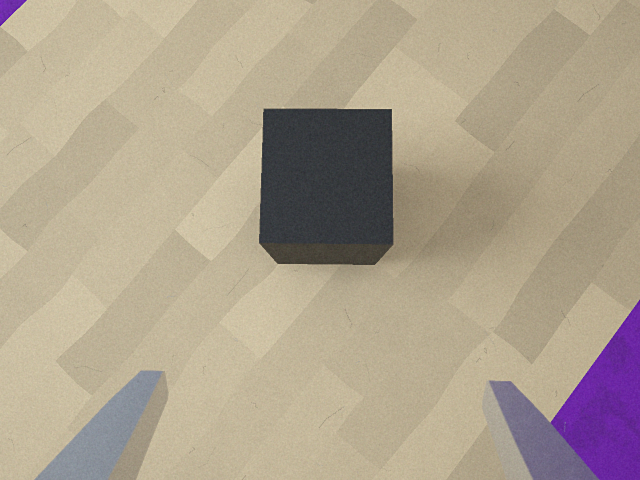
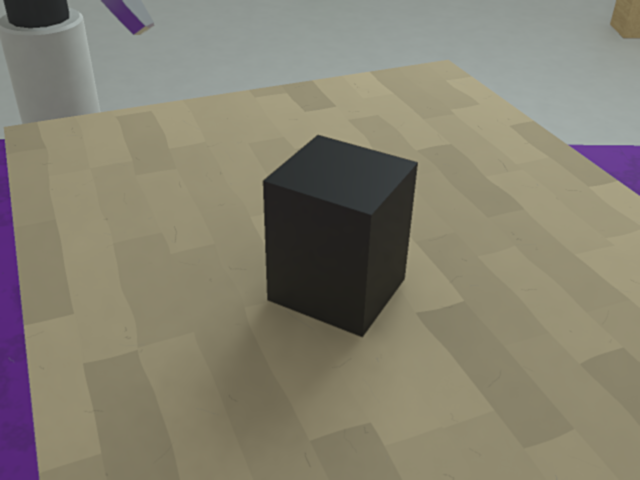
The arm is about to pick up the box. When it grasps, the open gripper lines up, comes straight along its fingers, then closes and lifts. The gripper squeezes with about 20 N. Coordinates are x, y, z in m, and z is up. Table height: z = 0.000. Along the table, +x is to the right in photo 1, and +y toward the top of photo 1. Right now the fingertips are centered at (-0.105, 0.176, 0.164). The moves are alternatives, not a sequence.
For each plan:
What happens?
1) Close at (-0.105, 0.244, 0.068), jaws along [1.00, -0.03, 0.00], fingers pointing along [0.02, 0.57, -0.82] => It's held firmly, and lifts cleanly.
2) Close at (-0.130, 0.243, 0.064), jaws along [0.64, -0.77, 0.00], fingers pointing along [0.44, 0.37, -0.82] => It slips out as the fingers close.
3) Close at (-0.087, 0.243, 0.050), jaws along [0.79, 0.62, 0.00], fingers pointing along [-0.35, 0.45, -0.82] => It slips out as the fingers close.
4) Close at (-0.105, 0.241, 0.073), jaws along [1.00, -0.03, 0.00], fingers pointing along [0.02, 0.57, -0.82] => It's held firmly, and lifts cleanly.
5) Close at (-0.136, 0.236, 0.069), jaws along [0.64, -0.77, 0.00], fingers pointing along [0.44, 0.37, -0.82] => It slips out as the fingers close.
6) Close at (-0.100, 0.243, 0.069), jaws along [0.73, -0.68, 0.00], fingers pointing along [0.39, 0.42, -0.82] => A finger hits the box on the way in.
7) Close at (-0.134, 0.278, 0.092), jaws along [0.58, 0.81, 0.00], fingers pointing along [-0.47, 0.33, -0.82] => The fingers miss it, and close on air.
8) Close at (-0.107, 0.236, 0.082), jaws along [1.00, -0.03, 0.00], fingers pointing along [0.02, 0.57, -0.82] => It's held firmly, and lifts cleanly.
